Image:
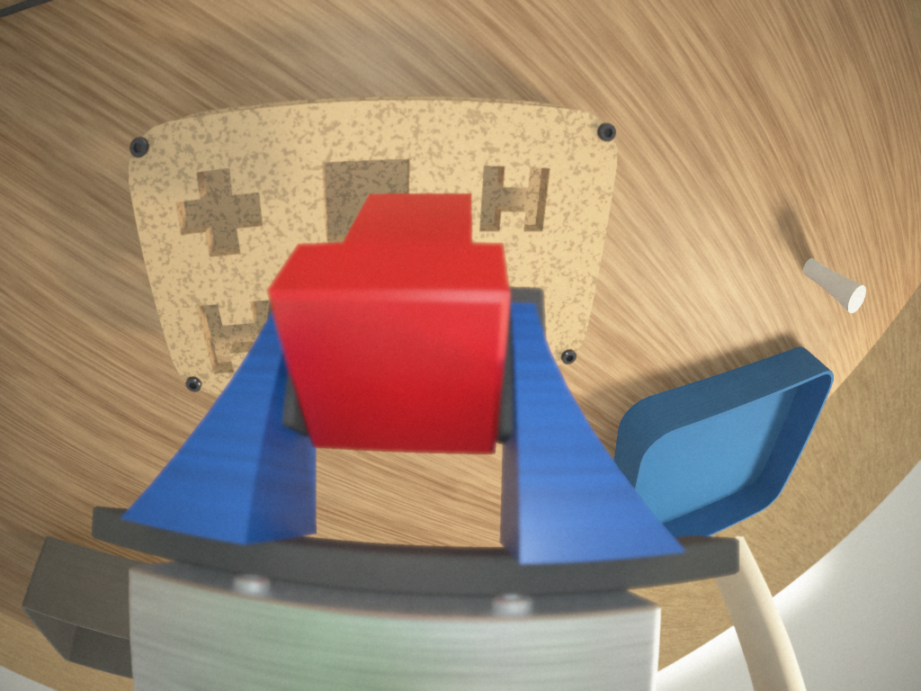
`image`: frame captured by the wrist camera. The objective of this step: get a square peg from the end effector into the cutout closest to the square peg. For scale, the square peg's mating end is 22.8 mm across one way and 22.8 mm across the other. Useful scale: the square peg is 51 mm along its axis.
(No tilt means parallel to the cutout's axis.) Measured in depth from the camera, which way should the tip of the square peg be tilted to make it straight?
Away from the camera
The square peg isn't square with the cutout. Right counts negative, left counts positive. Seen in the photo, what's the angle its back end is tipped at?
13°
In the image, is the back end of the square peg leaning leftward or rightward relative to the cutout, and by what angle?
Leftward, 13°
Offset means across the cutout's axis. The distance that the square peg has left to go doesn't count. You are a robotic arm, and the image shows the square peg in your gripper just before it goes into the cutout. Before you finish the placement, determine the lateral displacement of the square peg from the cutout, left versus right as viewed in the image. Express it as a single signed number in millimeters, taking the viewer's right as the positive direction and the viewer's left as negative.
+11.7 mm
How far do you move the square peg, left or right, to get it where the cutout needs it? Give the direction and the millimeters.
11.7 mm left
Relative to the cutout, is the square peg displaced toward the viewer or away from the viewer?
Away from the viewer
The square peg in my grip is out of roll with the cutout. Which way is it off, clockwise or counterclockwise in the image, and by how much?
Counterclockwise, by 3°.
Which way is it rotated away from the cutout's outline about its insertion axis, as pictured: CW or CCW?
CCW
